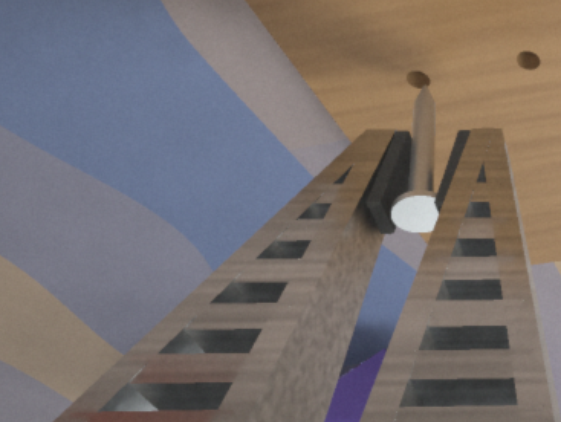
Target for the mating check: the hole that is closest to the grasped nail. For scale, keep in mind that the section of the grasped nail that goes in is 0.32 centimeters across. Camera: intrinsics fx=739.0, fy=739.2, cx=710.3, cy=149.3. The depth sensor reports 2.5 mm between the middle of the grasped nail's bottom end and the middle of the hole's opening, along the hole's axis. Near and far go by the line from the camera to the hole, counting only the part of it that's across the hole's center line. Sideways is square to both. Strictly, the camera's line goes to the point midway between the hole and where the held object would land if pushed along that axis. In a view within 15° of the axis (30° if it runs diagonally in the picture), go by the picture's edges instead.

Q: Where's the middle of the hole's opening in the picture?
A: (418, 79)
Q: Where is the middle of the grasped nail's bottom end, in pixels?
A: (425, 85)
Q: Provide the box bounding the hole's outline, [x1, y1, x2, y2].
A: [406, 70, 430, 88]
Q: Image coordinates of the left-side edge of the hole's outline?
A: (406, 75)
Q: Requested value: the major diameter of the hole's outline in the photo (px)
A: 25
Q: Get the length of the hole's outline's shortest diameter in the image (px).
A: 17
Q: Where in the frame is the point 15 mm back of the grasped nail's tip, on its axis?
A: (422, 150)
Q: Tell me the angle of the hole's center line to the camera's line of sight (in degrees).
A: 43
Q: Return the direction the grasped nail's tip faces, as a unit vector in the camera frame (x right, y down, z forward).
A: [-0.25, -0.67, 0.70]
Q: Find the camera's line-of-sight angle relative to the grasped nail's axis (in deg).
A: 38
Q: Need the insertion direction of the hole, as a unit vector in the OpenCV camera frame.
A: [-0.02, -0.70, 0.72]
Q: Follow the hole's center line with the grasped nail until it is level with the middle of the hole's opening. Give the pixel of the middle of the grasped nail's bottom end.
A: (429, 75)
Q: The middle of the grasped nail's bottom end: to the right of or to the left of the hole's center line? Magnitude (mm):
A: 1.3 mm right
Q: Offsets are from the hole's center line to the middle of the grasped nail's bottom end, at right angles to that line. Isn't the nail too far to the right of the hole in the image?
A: Yes
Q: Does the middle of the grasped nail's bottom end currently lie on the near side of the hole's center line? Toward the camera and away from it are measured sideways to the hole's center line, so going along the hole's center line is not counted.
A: yes
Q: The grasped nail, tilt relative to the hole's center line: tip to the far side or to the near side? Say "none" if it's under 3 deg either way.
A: far side
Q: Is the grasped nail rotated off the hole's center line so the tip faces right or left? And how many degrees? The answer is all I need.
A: 11 deg left
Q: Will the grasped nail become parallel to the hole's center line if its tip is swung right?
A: yes
